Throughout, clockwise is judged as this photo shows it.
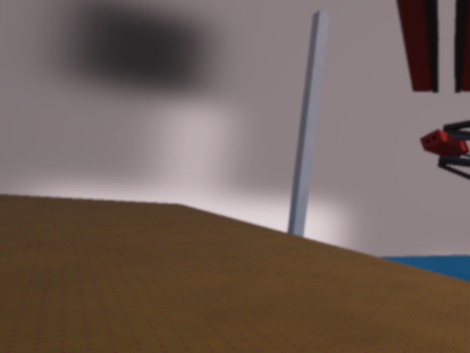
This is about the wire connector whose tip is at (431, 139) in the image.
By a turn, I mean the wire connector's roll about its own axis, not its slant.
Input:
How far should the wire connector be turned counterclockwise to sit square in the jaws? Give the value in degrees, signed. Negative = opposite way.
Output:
-31.8
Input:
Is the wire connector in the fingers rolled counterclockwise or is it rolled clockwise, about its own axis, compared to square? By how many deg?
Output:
31.8 deg counterclockwise
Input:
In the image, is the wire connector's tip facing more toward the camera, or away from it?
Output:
Toward
